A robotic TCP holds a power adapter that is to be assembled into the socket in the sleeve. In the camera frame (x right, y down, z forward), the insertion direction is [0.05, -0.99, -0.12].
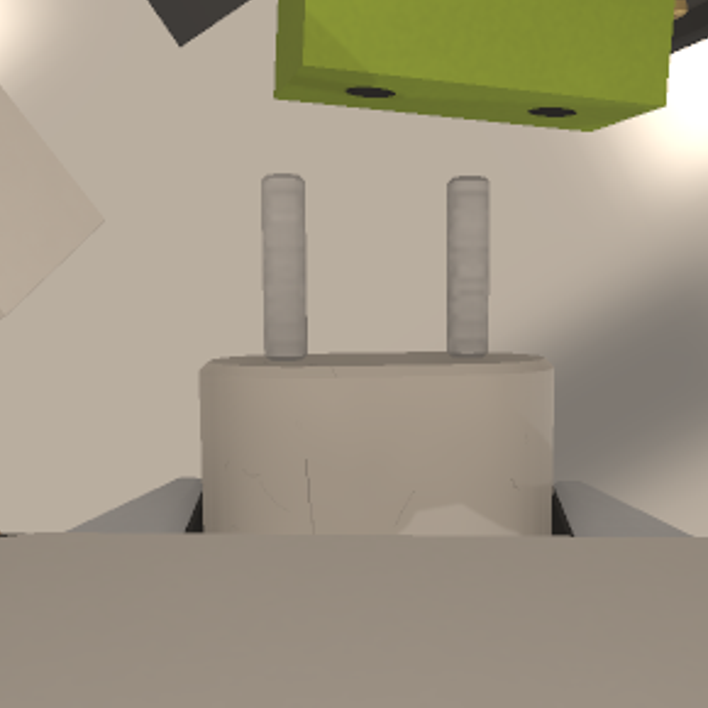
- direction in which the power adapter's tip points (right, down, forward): [-0.01, -0.99, -0.14]
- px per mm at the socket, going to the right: 10.2
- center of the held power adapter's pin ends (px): [377, 176]
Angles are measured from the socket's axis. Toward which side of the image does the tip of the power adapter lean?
Left
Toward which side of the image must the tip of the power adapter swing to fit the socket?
Right
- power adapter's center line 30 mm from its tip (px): [378, 469]
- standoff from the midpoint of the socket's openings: 7 mm
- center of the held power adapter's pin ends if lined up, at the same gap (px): [458, 179]
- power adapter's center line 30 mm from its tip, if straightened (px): [361, 470]
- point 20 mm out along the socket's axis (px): [450, 306]
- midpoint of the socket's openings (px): [463, 102]
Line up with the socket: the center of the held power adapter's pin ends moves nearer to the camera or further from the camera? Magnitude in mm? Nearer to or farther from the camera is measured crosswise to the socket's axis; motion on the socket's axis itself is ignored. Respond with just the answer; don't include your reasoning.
nearer, 1 mm
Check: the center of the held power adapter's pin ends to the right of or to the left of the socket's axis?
left
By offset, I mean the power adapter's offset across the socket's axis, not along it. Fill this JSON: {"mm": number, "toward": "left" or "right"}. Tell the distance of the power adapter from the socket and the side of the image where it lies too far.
{"mm": 8, "toward": "left"}
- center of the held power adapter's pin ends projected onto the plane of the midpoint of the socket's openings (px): [381, 101]
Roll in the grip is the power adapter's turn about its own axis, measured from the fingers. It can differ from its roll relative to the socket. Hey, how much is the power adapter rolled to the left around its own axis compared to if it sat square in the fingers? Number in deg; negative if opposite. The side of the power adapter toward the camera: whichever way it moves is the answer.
-10.0
